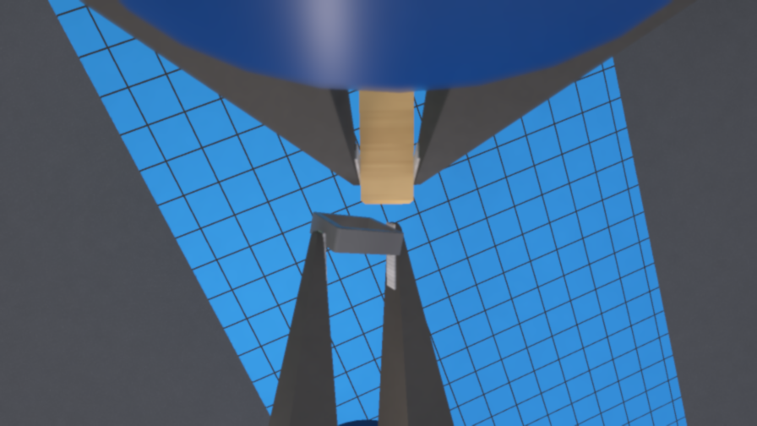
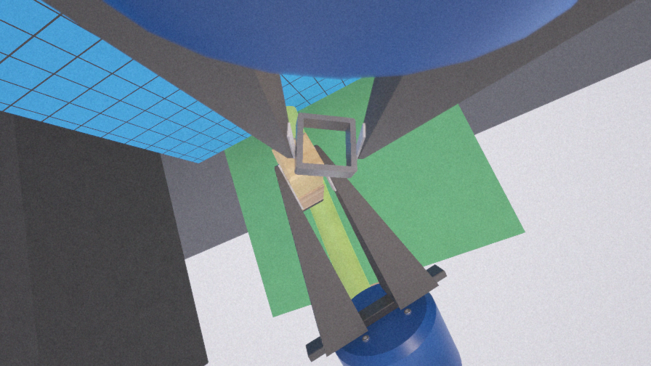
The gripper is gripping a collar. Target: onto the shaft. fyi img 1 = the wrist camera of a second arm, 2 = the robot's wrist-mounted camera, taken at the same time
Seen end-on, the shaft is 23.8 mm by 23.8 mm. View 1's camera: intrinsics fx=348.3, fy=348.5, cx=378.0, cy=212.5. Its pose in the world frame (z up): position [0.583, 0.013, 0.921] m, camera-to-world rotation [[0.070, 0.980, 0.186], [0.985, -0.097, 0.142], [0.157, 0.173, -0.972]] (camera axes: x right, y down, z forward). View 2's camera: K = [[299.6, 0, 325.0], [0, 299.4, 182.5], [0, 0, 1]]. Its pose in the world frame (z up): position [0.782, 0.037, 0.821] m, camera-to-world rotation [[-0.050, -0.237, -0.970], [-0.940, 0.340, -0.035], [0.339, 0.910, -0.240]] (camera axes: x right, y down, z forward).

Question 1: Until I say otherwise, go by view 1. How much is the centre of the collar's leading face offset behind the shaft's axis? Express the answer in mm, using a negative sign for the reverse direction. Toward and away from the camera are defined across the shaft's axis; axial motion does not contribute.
-6.6
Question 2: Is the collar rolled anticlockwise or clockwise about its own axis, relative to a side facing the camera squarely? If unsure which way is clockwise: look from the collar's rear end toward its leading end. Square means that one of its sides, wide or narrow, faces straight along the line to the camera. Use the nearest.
clockwise
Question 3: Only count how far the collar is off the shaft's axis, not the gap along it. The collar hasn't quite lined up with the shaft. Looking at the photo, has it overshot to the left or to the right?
It has overshot to the left.
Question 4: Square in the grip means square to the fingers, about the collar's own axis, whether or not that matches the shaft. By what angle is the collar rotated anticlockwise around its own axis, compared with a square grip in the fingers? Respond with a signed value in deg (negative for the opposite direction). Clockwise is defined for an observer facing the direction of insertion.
0
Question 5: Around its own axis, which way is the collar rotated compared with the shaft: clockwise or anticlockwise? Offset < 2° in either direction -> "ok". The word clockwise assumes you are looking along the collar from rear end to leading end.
clockwise
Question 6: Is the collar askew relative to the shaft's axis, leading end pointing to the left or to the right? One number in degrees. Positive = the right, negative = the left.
11
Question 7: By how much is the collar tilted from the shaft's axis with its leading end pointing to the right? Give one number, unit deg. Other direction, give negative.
11
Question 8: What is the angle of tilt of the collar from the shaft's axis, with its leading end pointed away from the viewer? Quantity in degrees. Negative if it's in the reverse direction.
1
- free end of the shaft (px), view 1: (387, 201)
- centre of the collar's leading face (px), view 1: (357, 221)
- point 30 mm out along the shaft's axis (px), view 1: (387, 261)
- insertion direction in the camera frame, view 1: [-0.01, -0.99, -0.15]
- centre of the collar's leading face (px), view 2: (323, 149)
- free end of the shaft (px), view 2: (297, 155)
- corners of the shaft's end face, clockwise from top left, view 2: (275, 149), (304, 134), (319, 161), (290, 177)
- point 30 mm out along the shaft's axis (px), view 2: (293, 137)
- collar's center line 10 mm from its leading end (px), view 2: (327, 142)
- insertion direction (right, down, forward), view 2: [-0.02, 0.23, 0.97]
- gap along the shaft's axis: 8.7 mm
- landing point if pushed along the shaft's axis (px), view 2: (323, 154)
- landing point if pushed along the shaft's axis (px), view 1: (356, 203)
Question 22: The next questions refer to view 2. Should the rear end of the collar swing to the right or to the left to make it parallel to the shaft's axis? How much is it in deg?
left, 11°
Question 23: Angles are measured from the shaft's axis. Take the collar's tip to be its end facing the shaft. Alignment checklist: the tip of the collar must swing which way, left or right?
right
